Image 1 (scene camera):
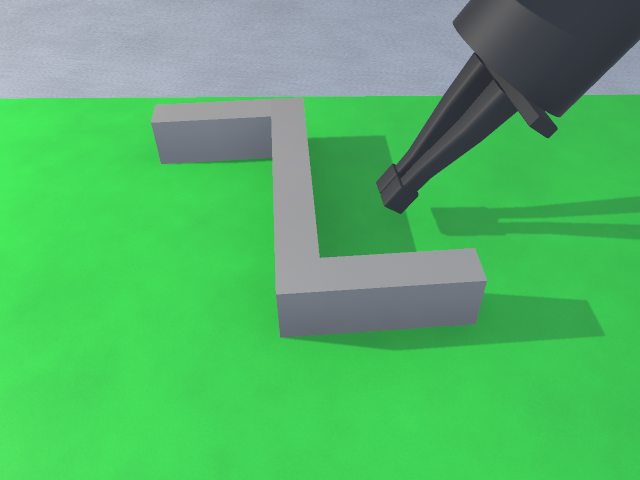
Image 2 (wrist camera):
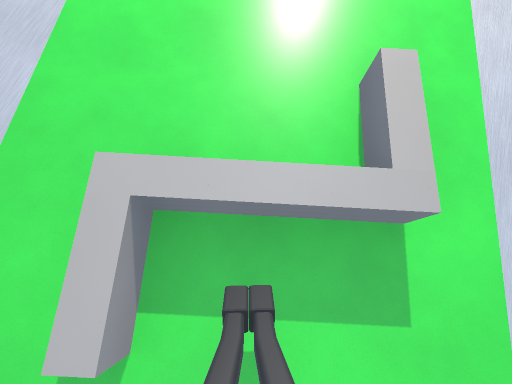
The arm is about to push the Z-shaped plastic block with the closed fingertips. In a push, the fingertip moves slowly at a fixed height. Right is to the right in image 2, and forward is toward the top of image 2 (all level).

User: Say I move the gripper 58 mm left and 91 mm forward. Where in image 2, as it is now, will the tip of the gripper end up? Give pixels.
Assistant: [145, 119]

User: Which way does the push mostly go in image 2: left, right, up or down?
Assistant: up

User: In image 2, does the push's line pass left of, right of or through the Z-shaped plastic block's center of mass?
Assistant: Left of it

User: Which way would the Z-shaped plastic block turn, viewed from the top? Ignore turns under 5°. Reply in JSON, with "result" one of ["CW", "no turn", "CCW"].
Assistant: {"result": "CW"}
